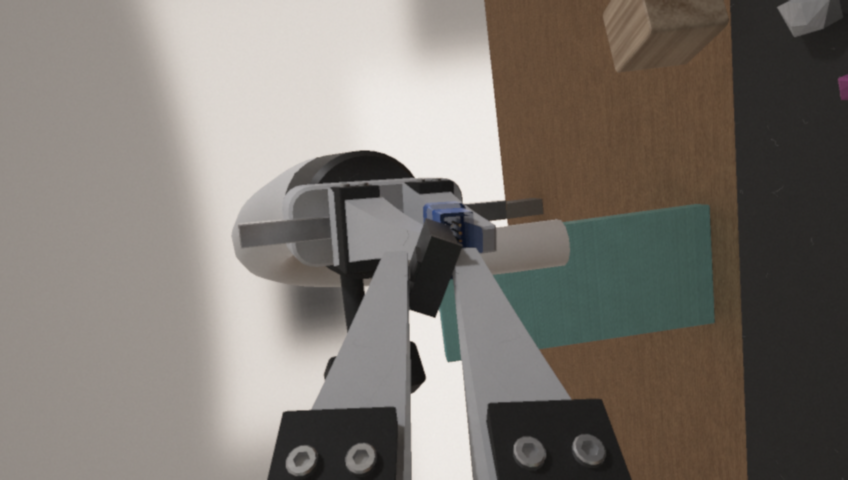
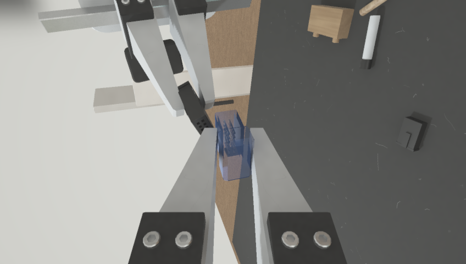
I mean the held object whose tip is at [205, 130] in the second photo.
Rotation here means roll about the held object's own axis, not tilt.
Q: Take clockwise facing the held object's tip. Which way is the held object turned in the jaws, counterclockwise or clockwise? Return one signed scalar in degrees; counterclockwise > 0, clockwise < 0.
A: 22
